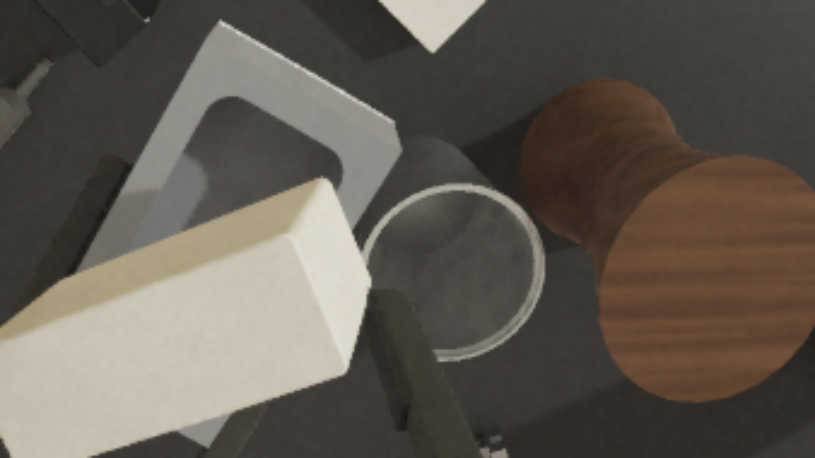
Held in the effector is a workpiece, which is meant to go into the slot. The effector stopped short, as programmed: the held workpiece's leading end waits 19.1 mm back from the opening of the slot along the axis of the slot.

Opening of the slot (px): (207, 257)
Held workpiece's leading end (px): (209, 285)
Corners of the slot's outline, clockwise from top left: (220, 85), (354, 162), (196, 410), (73, 342)
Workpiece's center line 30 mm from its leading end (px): (155, 353)
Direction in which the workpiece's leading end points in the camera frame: [0.26, -0.22, 0.94]
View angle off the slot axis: 21 deg
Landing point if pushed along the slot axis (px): (221, 243)
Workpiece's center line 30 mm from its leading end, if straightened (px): (184, 372)

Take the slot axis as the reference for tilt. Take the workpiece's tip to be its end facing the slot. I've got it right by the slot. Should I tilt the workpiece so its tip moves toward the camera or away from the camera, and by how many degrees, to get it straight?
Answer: Tip toward the camera, 2°

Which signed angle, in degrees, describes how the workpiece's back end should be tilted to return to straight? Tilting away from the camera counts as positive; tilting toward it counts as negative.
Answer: +2°

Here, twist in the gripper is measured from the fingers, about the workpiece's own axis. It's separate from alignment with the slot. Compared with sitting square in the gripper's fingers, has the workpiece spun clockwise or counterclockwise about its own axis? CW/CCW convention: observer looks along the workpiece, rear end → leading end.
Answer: Counterclockwise

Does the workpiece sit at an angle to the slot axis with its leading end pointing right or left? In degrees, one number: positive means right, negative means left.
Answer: 8

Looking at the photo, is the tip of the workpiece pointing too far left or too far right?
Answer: It's pointing too far right.

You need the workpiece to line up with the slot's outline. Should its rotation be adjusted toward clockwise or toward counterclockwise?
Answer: It should be adjusted toward counterclockwise.

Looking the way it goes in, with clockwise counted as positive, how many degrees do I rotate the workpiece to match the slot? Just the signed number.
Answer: -36

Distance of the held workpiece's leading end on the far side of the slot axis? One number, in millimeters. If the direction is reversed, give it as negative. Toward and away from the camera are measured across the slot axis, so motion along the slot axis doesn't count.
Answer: -3.0
